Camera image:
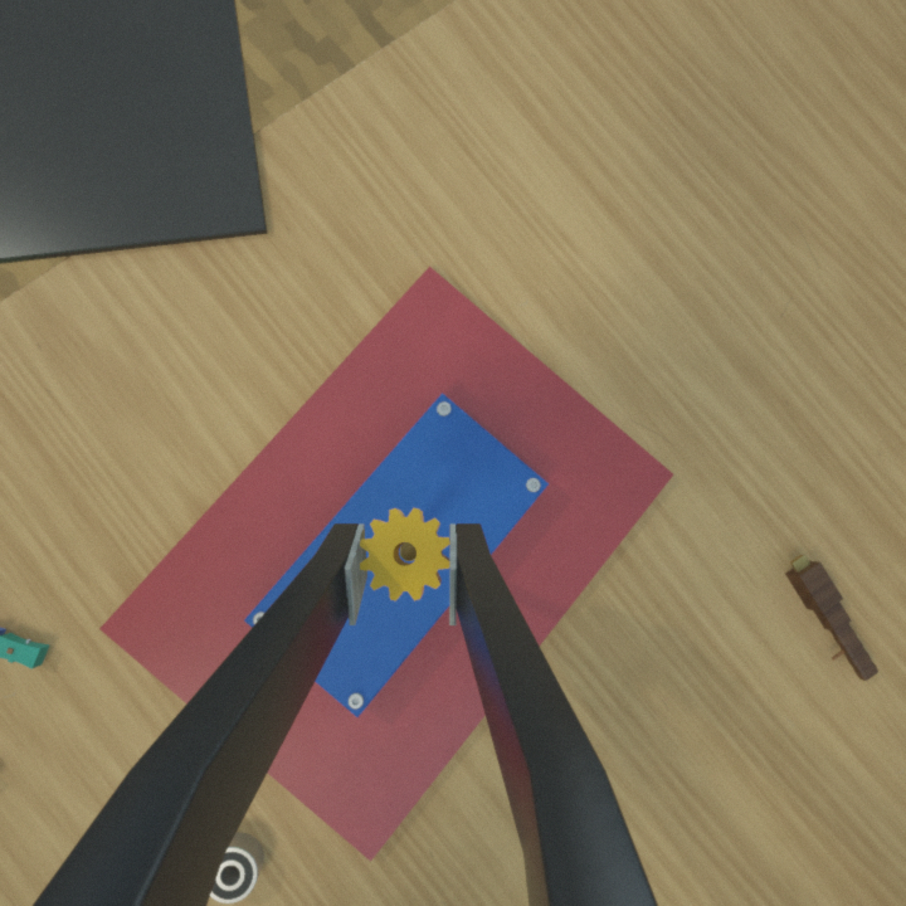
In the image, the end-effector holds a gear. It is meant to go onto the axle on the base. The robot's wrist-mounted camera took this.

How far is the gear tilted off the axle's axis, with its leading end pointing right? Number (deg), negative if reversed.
5

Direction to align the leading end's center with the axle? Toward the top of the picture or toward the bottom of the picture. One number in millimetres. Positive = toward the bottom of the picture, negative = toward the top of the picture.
0.0

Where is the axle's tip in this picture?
(409, 551)

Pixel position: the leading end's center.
(409, 552)

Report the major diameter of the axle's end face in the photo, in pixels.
20

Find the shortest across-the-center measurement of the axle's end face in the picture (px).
20

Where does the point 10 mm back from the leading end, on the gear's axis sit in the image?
(407, 553)

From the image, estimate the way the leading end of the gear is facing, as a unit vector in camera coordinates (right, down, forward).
[0.00, 0.14, 0.99]

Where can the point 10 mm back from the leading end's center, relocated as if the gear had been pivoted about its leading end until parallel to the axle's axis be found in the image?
(409, 554)

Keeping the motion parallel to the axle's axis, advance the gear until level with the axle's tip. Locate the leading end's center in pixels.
(409, 551)
